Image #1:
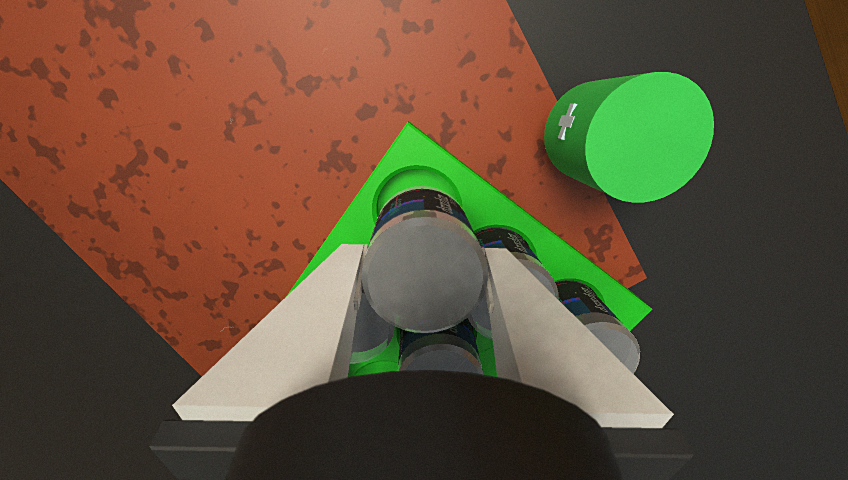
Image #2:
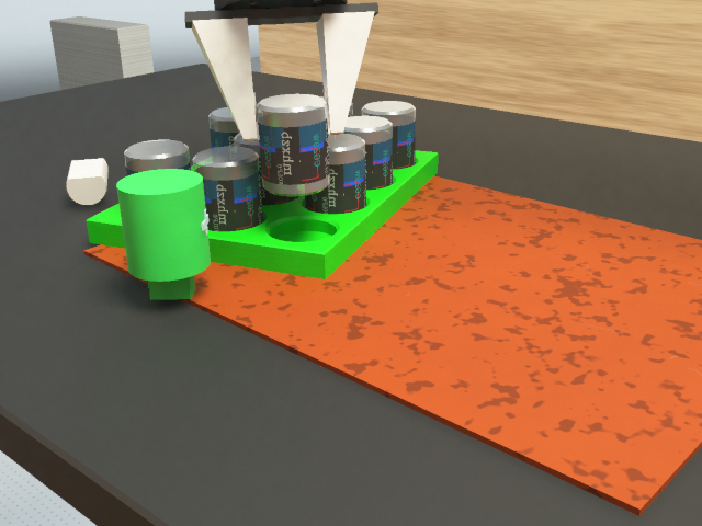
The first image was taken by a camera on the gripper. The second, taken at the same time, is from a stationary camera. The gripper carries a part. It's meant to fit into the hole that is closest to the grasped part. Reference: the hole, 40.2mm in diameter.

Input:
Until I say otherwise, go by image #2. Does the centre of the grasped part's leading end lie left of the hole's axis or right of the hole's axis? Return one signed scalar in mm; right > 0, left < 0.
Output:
-2.4
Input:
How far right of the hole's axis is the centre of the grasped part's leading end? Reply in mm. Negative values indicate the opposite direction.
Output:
-2.4
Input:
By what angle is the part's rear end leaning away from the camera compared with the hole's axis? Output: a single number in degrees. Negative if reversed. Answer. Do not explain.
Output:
0
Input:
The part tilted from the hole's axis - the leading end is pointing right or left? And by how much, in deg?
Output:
Right, 1 degree
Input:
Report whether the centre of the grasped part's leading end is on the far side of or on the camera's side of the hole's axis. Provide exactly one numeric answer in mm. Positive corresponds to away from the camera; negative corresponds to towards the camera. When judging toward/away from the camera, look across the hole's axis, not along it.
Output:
1.5
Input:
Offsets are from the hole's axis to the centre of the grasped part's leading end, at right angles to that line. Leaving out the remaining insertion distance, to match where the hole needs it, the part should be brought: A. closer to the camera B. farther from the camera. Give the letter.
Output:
A
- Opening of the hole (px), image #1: (417, 210)
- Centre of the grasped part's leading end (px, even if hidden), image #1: (422, 230)
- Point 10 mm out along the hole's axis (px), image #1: (417, 216)
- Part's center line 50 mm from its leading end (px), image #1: (425, 280)
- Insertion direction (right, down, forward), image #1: [-0.01, -0.33, 0.95]
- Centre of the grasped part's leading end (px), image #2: (296, 186)
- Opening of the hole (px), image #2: (302, 228)
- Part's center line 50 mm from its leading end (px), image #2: (291, 101)
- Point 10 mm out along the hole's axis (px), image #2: (302, 212)
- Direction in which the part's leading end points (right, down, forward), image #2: [0.04, 0.91, 0.40]
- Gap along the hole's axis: 25.5 mm
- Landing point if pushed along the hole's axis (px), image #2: (298, 227)
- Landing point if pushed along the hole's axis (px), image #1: (421, 214)
